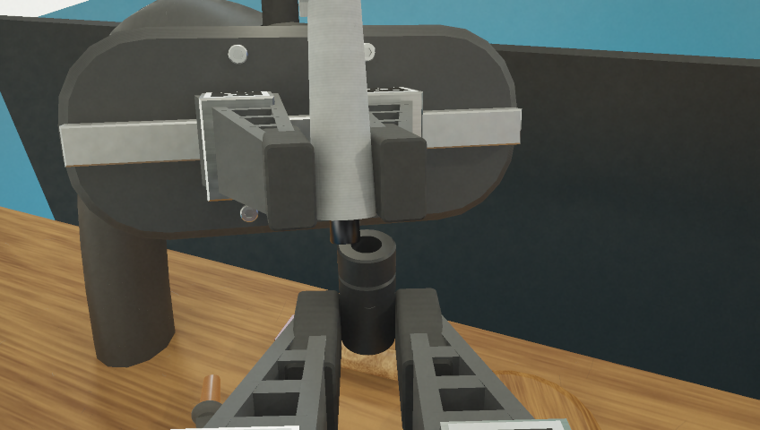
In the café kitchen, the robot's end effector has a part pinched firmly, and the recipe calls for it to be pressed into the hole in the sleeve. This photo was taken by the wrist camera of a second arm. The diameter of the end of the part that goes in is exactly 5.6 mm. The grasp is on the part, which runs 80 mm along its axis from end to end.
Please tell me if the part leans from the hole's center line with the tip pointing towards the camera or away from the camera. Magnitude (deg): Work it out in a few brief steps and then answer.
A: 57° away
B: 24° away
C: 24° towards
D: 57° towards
If it were straight, the part would be seen about 56° from end-on
It's seen about 80° from end-on
Its back end leans 80 - 56 = 24° away from the camera, so its tip points towards the camera
=> C
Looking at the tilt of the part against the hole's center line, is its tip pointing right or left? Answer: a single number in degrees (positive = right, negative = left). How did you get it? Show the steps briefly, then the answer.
Tip at [345, 241]
30 mm back along its center line: [337, 79]
If it were straight, that would be at [339, 88]
The difference has a component of 2.7 px left
At about 5.82 px/mm, that's 2.7 / 5.82 = 0.5 mm
Its back end leans asin(0.5 / 30) = 1° that way, so its tip points right
=> 1
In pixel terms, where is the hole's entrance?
[366, 244]
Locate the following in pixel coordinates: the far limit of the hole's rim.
[365, 235]
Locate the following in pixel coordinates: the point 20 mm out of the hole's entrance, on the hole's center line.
[364, 148]
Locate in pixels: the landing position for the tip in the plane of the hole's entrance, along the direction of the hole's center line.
[345, 247]
